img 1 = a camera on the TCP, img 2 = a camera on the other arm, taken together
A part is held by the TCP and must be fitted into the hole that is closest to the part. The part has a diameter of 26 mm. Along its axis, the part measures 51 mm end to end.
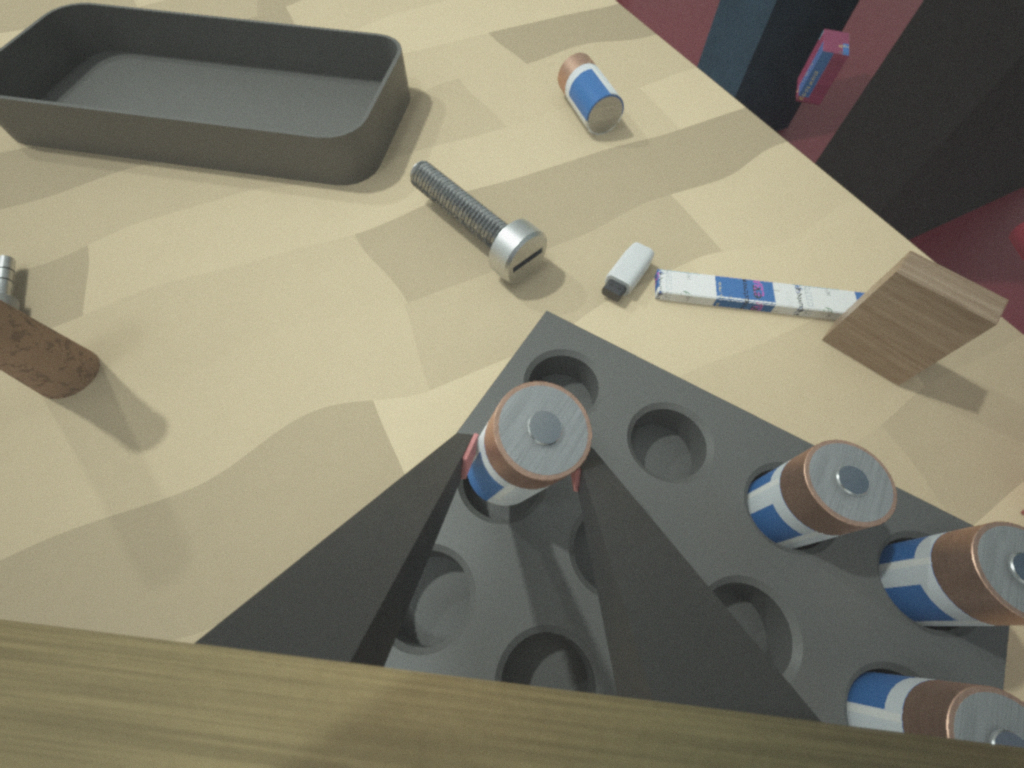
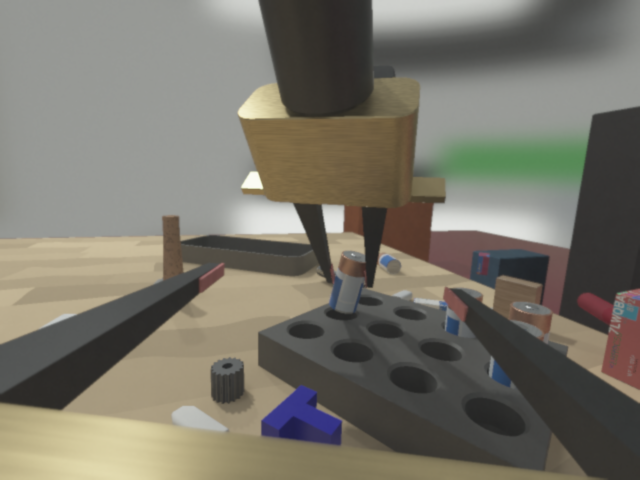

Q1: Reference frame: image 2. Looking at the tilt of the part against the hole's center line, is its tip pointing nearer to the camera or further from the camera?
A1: Further
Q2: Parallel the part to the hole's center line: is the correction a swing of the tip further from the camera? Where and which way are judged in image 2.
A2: No
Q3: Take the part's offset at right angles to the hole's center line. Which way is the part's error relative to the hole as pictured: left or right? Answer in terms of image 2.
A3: Right
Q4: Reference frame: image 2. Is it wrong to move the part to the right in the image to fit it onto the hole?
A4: Yes
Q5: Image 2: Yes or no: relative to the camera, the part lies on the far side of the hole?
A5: Yes
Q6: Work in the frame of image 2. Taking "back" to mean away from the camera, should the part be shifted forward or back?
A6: forward
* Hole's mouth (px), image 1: (502, 477)
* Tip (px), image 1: (503, 468)
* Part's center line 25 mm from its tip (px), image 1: (520, 451)
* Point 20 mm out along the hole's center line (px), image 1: (501, 459)
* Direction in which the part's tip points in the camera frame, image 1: [-0.22, 0.37, 0.90]
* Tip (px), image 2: (342, 305)
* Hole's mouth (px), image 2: (341, 312)
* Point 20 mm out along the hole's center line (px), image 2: (342, 291)
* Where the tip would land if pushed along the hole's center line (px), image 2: (342, 312)
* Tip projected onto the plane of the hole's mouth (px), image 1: (503, 473)
